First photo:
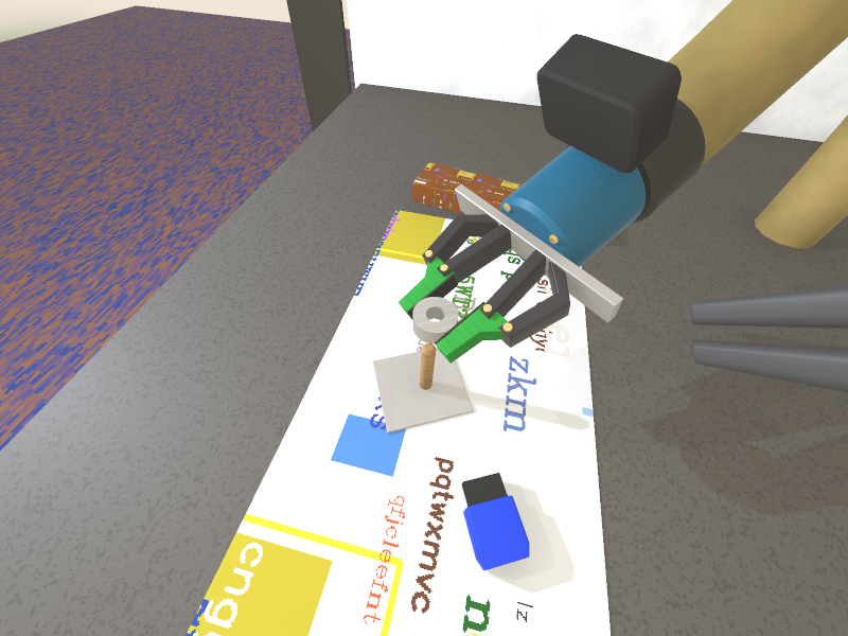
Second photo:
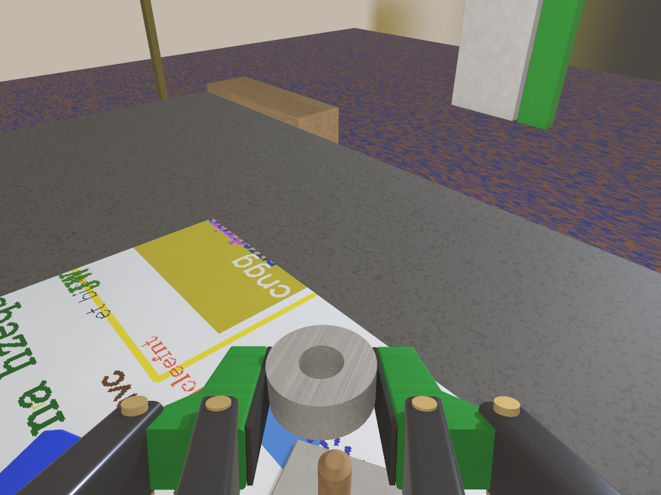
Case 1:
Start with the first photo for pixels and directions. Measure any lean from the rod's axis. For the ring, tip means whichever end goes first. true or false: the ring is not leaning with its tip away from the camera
false
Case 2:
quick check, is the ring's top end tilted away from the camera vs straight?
no
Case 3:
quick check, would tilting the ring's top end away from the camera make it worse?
no
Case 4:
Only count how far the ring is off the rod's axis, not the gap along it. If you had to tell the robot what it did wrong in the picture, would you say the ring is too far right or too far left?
I'd say it's too far right.
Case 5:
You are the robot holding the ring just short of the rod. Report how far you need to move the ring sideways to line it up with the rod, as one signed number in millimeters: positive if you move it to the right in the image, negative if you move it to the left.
-2.1 mm
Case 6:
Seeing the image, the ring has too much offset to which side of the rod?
The right
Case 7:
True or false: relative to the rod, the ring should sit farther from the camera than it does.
True
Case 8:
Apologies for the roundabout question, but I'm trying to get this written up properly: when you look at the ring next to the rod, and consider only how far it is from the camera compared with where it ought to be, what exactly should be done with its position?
Move it farther from the camera
